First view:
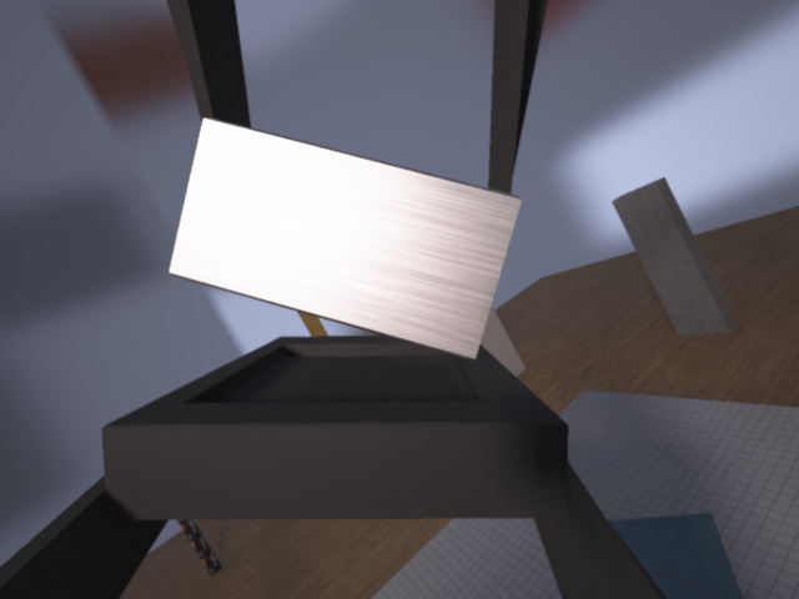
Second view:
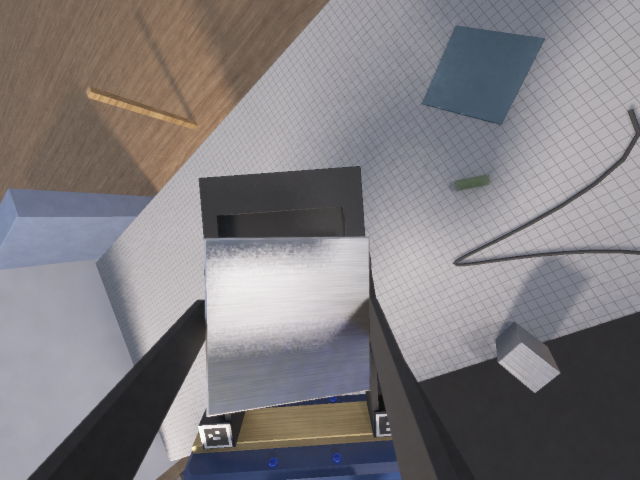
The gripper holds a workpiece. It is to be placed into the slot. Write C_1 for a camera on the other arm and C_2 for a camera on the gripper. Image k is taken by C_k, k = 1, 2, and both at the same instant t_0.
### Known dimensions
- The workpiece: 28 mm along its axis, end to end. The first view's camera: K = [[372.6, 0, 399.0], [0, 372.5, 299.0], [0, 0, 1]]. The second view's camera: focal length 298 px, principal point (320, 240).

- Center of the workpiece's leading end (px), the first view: (350, 306)
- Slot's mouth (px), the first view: (357, 364)
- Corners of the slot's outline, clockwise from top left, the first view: (182, 403), (283, 344), (453, 342), (495, 401)
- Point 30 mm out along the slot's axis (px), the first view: (355, 252)
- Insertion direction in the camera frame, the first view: [0.01, 1.00, 0.07]
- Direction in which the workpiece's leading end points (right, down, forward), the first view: [-0.26, 0.96, 0.07]
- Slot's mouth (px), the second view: (285, 274)
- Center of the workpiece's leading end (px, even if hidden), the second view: (281, 302)
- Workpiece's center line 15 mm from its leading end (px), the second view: (287, 311)
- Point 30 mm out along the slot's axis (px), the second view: (275, 285)
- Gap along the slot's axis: 16.5 mm
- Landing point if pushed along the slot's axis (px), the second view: (286, 294)
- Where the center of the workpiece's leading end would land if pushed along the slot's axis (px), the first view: (352, 373)
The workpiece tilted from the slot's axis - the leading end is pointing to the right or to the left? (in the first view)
Left
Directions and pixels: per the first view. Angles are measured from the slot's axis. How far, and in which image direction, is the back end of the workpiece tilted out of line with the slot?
16° to the right
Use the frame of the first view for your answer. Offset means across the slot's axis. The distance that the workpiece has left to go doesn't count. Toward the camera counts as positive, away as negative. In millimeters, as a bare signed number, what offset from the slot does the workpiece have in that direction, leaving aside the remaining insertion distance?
9.3
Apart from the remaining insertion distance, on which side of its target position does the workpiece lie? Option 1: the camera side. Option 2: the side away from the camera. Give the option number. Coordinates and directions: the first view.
1
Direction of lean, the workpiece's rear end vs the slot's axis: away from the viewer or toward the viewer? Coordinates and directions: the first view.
Toward
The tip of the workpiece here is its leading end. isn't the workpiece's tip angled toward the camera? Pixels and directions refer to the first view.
no
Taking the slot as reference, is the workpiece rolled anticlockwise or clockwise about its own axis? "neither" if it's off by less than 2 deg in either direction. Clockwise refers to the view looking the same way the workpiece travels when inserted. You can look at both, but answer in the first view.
Clockwise
